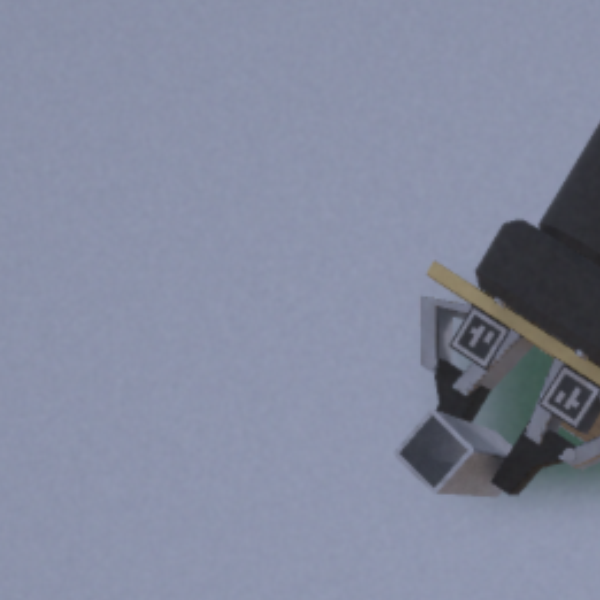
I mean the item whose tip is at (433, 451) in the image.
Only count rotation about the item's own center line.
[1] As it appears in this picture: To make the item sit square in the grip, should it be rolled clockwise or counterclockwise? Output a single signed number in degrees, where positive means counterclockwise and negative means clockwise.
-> 10
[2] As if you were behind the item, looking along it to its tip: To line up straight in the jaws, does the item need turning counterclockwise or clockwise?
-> clockwise
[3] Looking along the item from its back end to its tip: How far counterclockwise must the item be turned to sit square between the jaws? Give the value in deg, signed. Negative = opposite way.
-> -10
